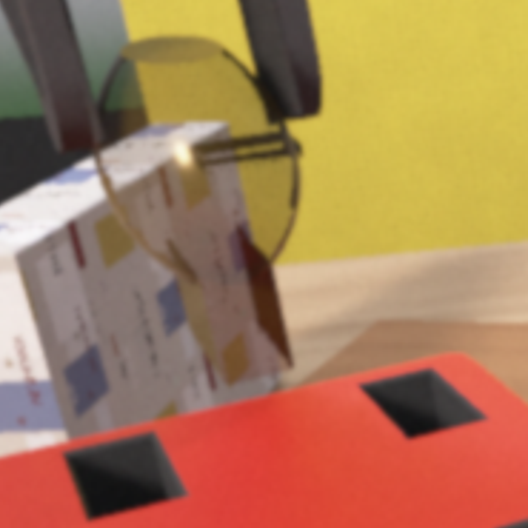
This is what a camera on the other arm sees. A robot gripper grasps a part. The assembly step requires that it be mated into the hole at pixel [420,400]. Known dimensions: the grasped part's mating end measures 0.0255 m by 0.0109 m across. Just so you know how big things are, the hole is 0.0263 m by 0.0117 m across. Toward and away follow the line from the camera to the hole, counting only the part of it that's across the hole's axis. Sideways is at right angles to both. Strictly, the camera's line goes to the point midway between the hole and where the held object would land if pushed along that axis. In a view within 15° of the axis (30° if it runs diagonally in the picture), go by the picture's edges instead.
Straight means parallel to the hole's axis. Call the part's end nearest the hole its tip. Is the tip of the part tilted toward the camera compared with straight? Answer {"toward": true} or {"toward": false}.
{"toward": false}
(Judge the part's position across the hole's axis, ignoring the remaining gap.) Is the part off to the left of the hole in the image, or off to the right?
It's off to the left.
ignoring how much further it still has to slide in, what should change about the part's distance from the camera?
make it closer
